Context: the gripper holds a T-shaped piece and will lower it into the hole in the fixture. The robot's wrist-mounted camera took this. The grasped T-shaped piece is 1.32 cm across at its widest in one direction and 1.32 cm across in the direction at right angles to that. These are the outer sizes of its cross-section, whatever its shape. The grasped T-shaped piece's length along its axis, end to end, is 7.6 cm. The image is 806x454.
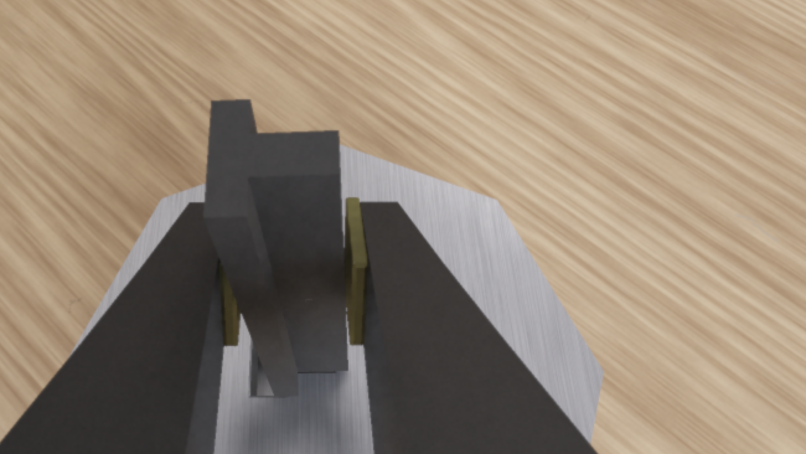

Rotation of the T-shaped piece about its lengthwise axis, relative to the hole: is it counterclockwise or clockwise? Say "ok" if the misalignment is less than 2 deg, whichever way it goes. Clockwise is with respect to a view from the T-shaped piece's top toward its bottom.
ok
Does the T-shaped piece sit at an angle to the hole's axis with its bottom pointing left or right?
Right
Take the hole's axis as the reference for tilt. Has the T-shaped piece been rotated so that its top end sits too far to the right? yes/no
no
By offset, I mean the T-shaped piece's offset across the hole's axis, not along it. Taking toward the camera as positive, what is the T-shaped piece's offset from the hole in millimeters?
1.1 mm
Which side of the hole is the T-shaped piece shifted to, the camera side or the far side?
The camera side, 1.1 mm.
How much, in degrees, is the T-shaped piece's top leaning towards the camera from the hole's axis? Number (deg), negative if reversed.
2.4
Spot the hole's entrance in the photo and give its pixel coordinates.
(293, 352)
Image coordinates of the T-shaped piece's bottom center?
(311, 357)
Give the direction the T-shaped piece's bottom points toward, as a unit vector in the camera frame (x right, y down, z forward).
[0.05, 0.55, 0.83]
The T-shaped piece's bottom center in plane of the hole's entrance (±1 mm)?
Yes
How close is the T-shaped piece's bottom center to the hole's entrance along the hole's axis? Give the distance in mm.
0.9 mm
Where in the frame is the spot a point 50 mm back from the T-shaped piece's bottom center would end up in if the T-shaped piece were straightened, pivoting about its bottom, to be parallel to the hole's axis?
(318, 238)
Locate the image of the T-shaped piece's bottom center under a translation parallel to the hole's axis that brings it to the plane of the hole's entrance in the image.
(311, 359)
